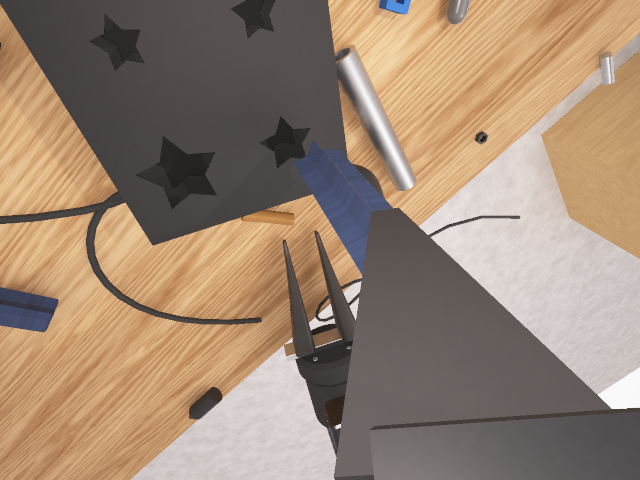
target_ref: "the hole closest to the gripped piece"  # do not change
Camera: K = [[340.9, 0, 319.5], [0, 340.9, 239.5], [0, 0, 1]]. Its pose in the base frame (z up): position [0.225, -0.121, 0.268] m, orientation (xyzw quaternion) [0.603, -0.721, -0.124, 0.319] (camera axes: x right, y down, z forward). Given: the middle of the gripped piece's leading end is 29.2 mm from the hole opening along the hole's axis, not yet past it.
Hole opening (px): (287,143)
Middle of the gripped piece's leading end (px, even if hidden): (316,161)
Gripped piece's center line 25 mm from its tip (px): (331,181)
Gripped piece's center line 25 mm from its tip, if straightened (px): (331,181)
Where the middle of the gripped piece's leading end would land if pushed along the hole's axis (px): (302,143)
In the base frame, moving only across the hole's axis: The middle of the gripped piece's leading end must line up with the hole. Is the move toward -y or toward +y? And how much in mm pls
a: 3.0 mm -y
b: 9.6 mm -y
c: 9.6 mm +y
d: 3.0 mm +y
c
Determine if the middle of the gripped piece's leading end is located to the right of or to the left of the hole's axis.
Right
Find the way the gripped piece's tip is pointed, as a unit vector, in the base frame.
[0.01, -0.01, -1.00]
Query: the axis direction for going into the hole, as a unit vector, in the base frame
[0.00, 0.00, -1.00]
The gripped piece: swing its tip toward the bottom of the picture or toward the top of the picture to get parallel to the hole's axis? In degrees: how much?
1° down
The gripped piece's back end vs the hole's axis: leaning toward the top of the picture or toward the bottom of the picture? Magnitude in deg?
1° down
